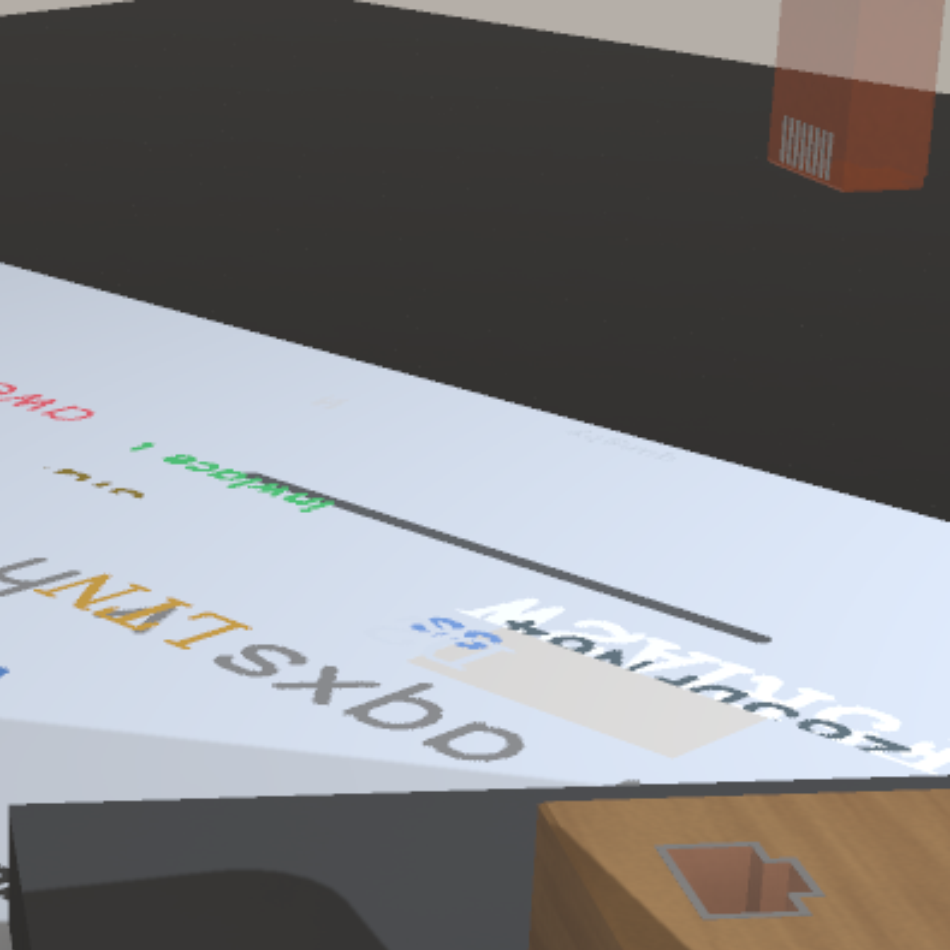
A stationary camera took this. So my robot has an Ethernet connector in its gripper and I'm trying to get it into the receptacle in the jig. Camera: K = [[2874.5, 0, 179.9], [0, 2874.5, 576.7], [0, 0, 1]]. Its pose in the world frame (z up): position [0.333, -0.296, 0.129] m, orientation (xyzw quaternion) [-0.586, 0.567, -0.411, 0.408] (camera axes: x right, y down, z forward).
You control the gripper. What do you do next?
Roll the Ethernet connector 10 degrees clockwise, as seen from its top. Move the Ethernet connector 4 mm left and 3 mm towards the camera. Then guide it straight in.

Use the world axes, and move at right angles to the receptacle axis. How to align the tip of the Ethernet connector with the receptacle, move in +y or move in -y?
+y

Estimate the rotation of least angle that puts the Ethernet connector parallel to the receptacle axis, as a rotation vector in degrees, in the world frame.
[0, 0, 0]

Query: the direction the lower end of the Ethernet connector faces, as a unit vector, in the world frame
[0.00, 0.00, -1.00]

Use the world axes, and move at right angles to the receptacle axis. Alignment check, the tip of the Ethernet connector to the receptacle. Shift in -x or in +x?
-x
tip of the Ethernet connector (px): [843, 175]
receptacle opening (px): [731, 879]
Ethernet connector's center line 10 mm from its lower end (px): [856, 41]
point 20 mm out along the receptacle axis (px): [752, 647]
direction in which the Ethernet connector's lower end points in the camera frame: [-0.02, 0.94, 0.33]
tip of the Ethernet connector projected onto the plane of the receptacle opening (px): [776, 870]
